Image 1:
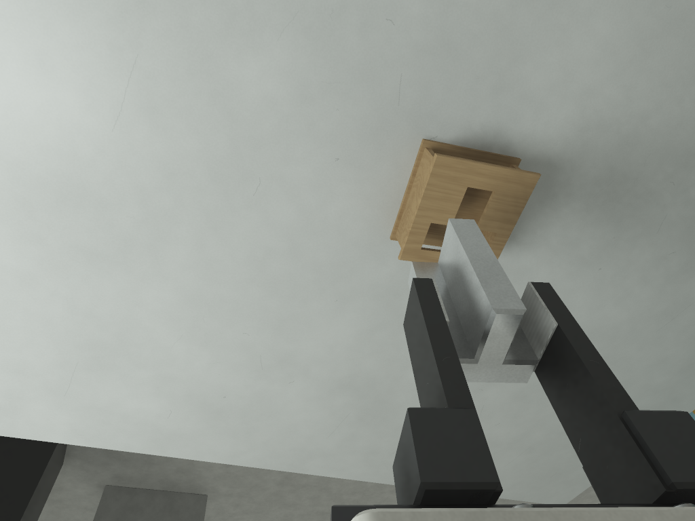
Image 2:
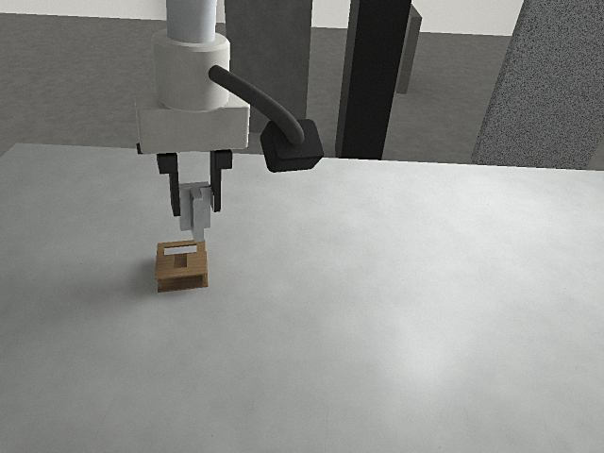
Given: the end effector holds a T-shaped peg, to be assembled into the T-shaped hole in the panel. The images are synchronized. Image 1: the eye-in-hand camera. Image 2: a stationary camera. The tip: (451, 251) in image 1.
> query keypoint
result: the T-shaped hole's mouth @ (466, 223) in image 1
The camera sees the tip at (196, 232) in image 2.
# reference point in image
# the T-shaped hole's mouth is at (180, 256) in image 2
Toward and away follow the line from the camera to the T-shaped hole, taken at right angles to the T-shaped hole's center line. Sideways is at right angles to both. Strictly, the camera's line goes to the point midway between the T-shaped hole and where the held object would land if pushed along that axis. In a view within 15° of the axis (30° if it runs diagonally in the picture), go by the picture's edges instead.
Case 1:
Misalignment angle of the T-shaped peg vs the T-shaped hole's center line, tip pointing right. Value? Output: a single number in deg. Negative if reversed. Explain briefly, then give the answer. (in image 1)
Tip at (451, 251)
50 mm back along its center line: (487, 331)
If it were straight, that would be at (500, 329)
The difference has a component of 11.7 px left
At about 2.94 px/mm, that's 11.7 / 2.94 = 4.0 mm
Its tail end leans asin(4.0 / 50) = 5° that way, so its tip points right
=> 5
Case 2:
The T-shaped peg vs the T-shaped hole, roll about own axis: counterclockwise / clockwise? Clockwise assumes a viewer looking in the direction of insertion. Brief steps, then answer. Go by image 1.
Across its tip, its midline runs from (416, 250) to (486, 252)
Matched to the T-shaped hole, that would run from (417, 245) to (485, 257)
So it's rolled about 9° counterclockwise
=> counterclockwise
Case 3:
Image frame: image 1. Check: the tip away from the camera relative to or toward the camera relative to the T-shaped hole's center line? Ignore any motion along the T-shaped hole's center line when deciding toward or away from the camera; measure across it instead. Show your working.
Image 1: tip at (451, 251), T-shaped hole at (466, 223)
Image 2: tip at (196, 232), T-shaped hole at (180, 256)
Let g be the gap along the axis, d the offset away from image 1's camera, and s the offset to the right in image 1
s ≈ -13.4 mm
In image 1 it looks 6.5 mm out along the axis: 0.61 g + 0.79 d + 0.04 s = 6.5
In image 2 it looks 22.5 mm across the axis (right is positive): -0.67 d - 0.75 s = 22.5
Solving: g = 35.6 mm, d = -18.6 mm
=> toward
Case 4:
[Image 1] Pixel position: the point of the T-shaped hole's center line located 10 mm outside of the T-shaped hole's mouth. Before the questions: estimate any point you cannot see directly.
(473, 232)
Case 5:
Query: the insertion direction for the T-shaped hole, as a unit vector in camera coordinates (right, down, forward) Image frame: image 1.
[-0.13, -0.56, 0.82]
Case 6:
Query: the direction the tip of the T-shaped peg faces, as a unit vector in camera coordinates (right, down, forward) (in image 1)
[-0.04, -0.57, 0.82]
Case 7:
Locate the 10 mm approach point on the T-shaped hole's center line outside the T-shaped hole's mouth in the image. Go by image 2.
(179, 250)
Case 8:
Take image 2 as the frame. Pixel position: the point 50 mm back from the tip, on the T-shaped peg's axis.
(195, 197)
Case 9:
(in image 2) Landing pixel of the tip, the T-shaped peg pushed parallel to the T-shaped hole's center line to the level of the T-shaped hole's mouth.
(199, 255)
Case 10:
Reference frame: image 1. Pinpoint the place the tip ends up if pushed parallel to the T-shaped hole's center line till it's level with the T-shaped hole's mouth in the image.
(428, 213)
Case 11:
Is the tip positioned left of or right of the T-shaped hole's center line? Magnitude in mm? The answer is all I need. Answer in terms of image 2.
right, 22.6 mm
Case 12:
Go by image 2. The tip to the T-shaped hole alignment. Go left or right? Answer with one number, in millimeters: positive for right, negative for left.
-22.6
